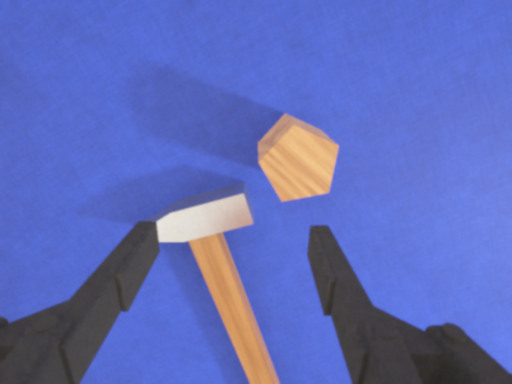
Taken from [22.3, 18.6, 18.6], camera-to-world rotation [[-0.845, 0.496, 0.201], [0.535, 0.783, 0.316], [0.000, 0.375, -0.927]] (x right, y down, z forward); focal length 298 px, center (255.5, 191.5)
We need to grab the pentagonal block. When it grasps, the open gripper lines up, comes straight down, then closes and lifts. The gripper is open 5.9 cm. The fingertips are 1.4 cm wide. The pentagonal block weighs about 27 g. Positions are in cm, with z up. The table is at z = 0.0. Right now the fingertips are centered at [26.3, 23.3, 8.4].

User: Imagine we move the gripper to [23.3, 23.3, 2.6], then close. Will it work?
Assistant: Yes

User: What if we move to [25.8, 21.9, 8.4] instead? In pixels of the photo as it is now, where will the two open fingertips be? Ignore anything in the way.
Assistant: [145, 205] and [301, 208]

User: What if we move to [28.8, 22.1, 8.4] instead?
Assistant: [91, 243] and [239, 247]
